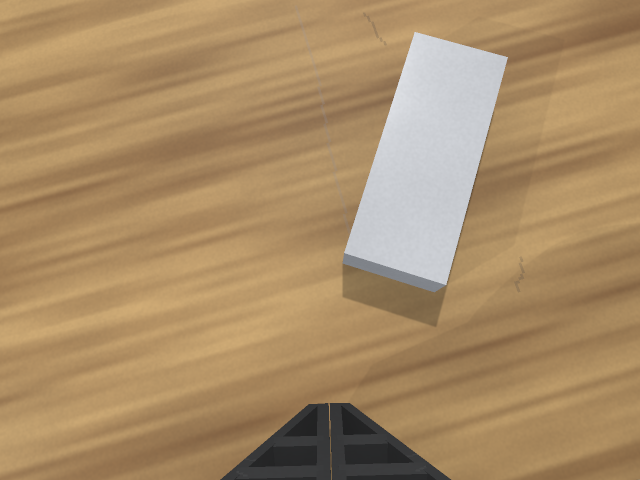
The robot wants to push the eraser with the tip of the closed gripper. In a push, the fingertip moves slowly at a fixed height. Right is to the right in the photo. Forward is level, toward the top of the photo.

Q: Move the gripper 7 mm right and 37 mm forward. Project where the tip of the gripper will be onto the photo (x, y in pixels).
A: (360, 235)

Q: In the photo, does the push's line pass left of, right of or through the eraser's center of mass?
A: Left of it

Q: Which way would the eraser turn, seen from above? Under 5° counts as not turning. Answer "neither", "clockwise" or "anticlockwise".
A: clockwise
